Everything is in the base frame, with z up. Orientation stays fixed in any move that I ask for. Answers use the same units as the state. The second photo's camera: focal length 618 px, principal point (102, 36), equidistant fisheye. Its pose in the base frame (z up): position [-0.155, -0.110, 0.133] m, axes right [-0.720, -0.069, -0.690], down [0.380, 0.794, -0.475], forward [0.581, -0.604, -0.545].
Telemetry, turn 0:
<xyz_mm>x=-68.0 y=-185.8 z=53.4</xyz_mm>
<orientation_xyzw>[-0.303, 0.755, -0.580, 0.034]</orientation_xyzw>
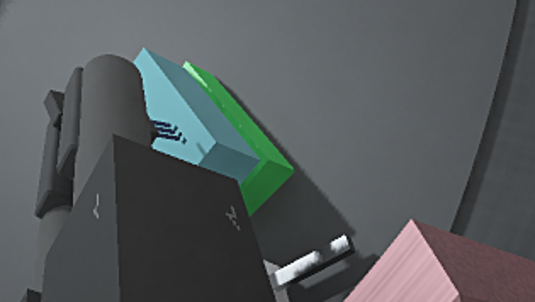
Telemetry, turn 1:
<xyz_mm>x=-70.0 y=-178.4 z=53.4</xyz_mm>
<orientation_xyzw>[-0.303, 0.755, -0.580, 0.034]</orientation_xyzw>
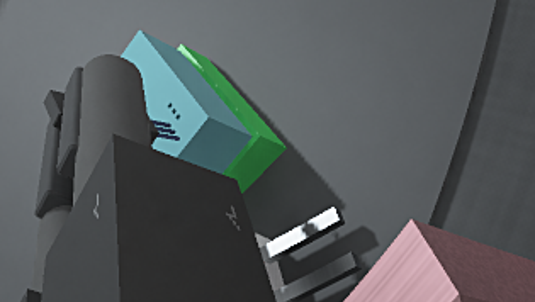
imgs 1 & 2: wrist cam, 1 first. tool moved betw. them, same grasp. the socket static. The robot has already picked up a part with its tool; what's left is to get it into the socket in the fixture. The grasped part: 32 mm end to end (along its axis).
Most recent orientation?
[-0.303, 0.755, -0.580, 0.034]

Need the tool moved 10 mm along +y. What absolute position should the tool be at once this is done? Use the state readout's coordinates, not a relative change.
x=-70.0 y=-168.4 z=53.4
